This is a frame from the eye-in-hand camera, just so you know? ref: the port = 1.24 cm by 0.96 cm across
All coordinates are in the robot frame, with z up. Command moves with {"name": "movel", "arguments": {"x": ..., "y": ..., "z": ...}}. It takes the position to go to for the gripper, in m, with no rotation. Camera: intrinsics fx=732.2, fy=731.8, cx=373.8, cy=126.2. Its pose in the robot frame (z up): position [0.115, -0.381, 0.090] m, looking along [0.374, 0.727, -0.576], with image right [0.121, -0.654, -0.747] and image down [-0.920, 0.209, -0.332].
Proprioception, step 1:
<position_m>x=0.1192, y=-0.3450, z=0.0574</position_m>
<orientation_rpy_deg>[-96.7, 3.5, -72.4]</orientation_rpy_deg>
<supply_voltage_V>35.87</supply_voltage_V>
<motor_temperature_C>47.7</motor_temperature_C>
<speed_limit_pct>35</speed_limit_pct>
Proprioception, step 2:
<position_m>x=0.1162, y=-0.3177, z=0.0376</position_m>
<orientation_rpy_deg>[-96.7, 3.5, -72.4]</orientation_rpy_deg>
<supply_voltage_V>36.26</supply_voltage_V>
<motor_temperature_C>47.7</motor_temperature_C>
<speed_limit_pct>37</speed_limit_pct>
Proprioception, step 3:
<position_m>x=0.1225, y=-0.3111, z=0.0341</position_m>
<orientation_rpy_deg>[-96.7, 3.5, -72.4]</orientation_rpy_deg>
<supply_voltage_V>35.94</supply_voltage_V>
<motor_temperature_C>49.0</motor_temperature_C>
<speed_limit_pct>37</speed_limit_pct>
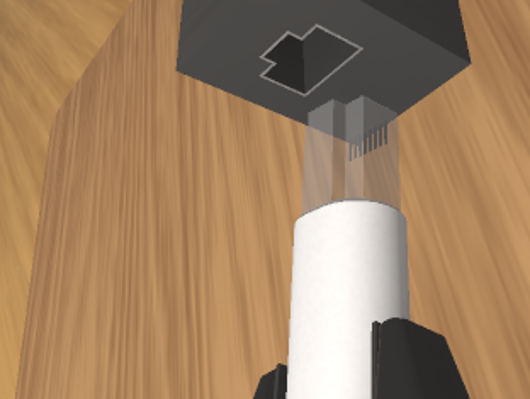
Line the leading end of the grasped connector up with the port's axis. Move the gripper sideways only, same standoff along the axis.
{"name": "movel", "arguments": {"x": 0.1224, "y": -0.3109, "z": 0.0406}}

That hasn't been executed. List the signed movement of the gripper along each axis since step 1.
x=0.0033, y=0.0339, z=-0.0233

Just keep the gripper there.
{"name": "movel", "arguments": {"x": 0.1225, "y": -0.3111, "z": 0.0341}}
